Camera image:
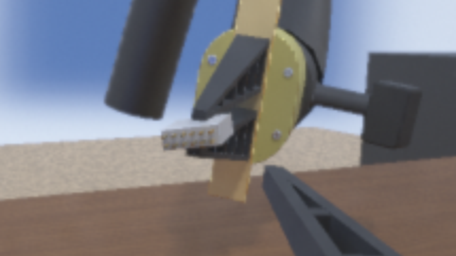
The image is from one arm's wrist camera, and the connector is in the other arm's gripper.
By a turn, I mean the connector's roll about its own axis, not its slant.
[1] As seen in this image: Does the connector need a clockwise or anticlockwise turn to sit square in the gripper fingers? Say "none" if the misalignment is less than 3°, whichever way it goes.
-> Clockwise
